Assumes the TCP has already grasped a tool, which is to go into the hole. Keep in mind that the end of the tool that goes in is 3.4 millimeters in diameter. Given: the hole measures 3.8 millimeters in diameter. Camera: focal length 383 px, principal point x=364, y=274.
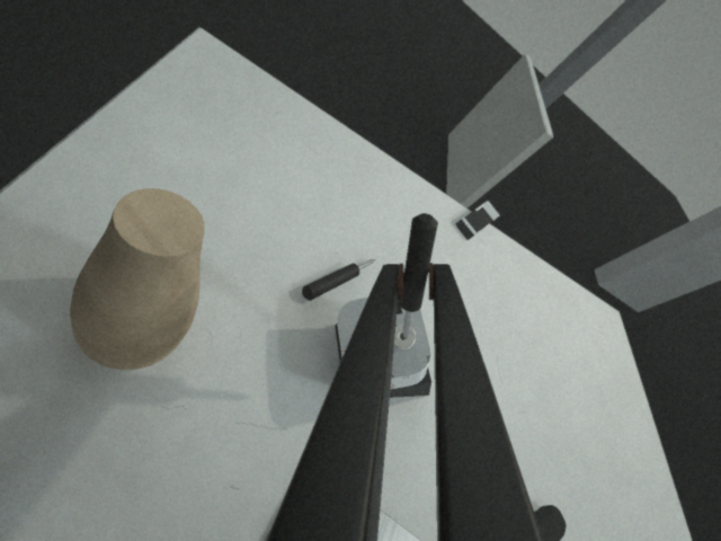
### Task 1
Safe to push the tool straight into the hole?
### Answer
No. Swing the tool's back end 4° to the left and 22° nearer to the camera, pivoting on its tip. Shift the tool 0.9 mm to the left and 3.2 mm further from the camera. Then push it straight in.
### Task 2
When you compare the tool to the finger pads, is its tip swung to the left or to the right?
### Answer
Left
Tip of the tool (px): x=404, y=338
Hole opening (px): x=403, y=336
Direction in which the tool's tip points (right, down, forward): [-0.04, 0.75, 0.66]
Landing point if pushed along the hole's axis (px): x=404, y=342
